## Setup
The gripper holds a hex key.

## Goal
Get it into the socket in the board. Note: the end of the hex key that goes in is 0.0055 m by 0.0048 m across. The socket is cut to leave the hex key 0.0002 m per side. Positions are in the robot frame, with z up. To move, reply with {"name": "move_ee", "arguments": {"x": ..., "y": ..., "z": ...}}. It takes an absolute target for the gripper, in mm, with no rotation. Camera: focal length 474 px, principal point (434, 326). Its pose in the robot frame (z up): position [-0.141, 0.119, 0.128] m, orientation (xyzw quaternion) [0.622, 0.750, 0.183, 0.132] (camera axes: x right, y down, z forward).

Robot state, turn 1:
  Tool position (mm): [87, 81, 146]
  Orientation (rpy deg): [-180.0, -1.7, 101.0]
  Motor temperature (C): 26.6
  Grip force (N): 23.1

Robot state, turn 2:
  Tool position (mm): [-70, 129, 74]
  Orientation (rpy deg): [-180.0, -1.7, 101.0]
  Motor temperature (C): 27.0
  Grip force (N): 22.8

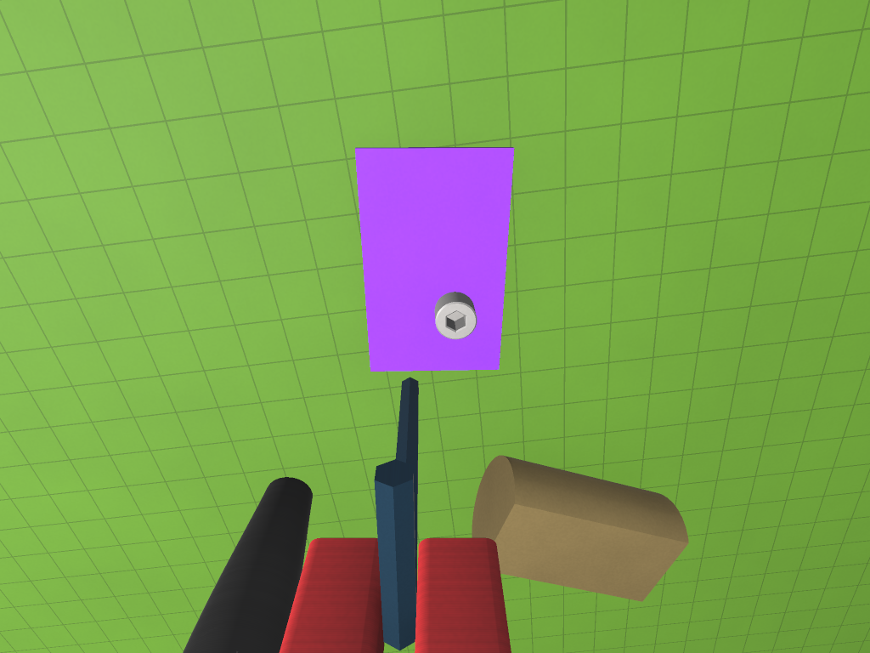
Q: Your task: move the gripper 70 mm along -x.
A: {"name": "move_ee", "arguments": {"x": -140, "y": 129, "z": 74}}
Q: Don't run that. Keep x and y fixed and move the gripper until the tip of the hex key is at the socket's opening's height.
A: {"name": "move_ee", "arguments": {"x": -70, "y": 129, "z": 72}}
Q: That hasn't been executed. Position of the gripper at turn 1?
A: [87, 81, 146]
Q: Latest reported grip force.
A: 22.8 N
